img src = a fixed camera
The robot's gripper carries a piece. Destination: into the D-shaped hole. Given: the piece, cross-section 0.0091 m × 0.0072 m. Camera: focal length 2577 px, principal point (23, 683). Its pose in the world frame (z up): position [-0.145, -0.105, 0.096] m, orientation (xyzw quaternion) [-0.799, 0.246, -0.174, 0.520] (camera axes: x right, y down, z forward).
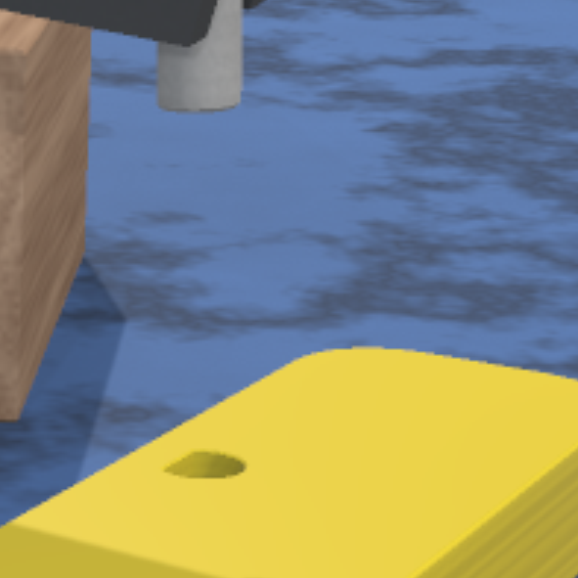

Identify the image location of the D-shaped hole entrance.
(200, 463)
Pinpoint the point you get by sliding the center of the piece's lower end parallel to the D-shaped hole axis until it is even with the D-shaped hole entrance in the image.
(179, 460)
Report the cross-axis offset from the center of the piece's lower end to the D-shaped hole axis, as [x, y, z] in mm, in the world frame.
[1.2, -2.2, 0.0]
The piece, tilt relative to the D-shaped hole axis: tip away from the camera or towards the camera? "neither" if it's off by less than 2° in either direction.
neither
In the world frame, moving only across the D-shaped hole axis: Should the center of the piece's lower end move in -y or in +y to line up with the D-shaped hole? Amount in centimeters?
-y, 0.2 cm
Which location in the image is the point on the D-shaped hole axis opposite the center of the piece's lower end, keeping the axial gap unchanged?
(219, 108)
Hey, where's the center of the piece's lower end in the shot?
(196, 105)
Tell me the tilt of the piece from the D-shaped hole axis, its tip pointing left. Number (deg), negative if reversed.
-2
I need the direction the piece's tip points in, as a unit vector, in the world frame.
[0.03, -0.03, -1.00]
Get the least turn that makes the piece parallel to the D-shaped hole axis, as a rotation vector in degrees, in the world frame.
[2, 2, 0]
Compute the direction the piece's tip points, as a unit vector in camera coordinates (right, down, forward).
[0.02, 0.92, 0.39]
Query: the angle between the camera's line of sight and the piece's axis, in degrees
79°
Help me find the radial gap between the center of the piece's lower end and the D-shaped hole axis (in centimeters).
0.3 cm
